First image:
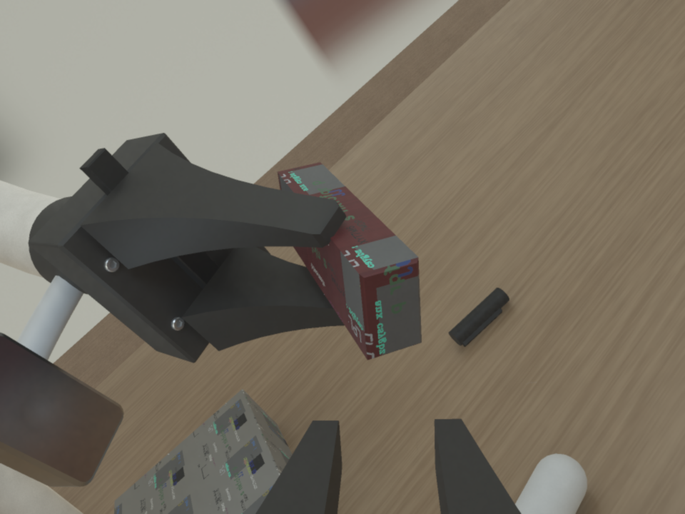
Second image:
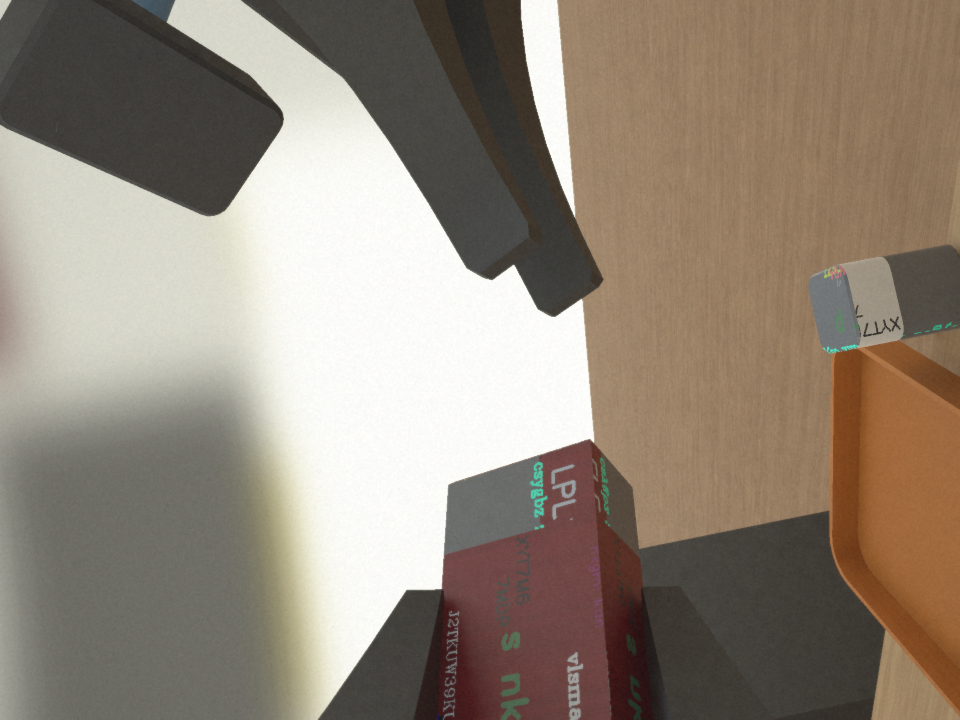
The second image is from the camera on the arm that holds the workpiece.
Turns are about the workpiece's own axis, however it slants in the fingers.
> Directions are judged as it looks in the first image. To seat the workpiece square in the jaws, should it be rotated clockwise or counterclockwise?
counterclockwise
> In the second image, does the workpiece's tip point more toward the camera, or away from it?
away
